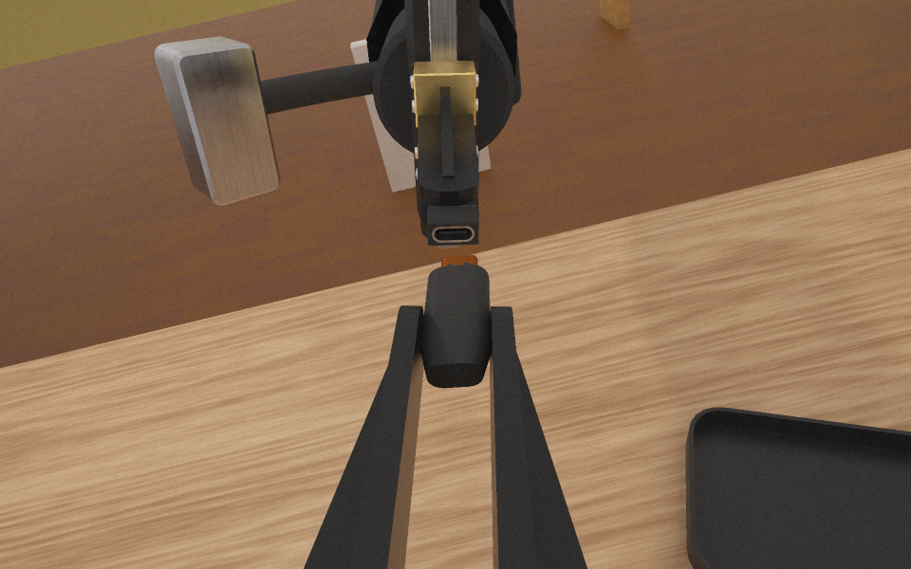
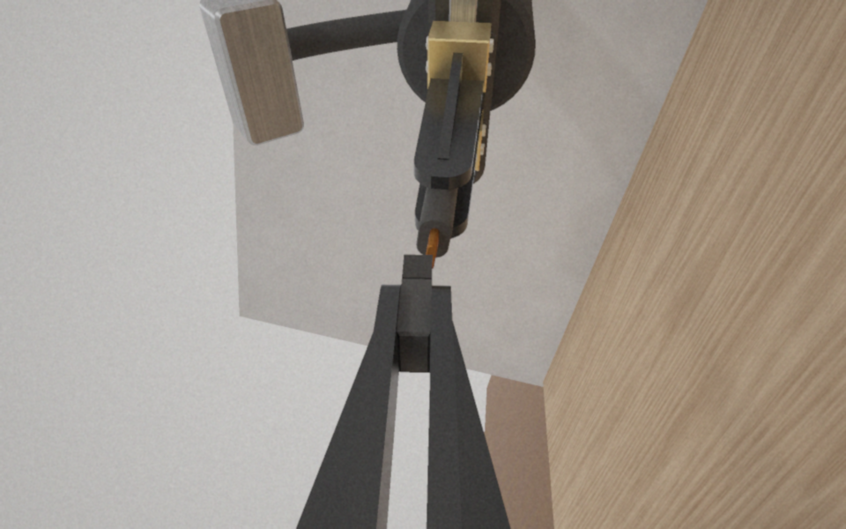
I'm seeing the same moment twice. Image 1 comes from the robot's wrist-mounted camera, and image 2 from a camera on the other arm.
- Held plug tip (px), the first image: (459, 259)
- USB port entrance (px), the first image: (453, 234)
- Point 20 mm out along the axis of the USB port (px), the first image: (455, 282)
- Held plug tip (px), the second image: (430, 258)
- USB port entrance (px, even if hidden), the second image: (418, 273)
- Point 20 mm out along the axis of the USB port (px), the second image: (421, 223)
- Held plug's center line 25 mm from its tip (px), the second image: (440, 197)
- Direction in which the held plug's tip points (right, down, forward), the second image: [-0.12, 0.69, -0.71]
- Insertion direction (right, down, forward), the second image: [-0.03, 0.65, -0.76]
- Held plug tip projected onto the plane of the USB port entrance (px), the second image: (429, 278)
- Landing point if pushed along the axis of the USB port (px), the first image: (458, 243)

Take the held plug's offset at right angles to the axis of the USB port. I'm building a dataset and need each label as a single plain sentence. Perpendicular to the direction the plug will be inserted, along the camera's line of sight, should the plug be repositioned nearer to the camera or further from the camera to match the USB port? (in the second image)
It should be repositioned nearer to the camera.

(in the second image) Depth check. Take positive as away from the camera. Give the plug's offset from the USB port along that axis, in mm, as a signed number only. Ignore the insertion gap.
+1.2

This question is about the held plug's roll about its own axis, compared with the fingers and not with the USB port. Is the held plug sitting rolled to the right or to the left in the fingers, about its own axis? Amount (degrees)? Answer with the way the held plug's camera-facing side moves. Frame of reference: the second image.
Right, 7°

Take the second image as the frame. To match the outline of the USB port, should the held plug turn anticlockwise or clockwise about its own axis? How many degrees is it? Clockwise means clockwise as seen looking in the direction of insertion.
Clockwise, 7°

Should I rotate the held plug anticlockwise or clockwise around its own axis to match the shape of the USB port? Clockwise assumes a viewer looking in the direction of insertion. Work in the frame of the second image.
Clockwise

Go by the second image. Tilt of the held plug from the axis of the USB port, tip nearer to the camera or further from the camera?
Further

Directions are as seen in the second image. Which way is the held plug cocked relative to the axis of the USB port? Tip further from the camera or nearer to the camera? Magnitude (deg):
Further, 4°

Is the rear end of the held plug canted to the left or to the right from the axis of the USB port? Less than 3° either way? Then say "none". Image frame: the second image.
Right

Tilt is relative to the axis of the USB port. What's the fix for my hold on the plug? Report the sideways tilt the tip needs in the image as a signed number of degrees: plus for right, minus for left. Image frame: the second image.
5°
